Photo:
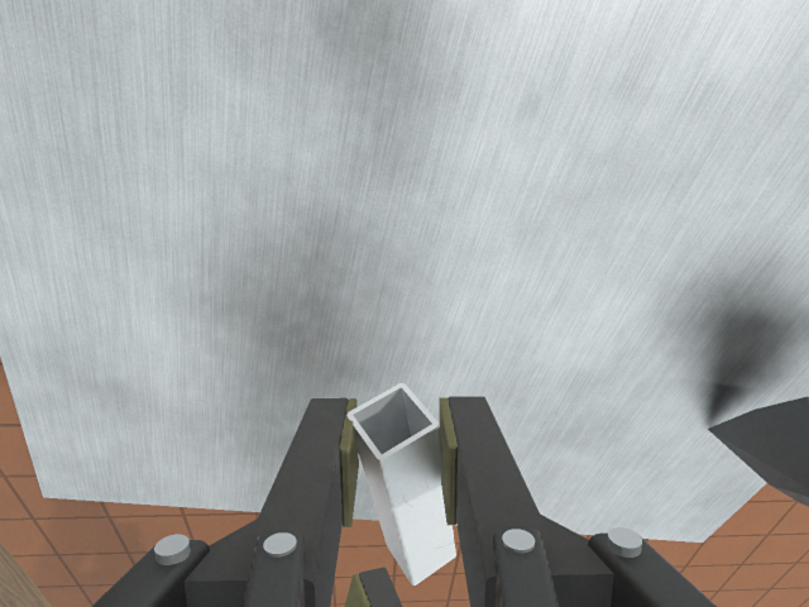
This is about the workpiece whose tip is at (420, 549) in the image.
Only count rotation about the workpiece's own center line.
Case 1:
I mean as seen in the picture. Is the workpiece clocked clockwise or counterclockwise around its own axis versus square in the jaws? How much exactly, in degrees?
31 degrees counterclockwise
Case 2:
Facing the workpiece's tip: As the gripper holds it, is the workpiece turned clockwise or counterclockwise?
Clockwise
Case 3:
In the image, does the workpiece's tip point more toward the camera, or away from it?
Away
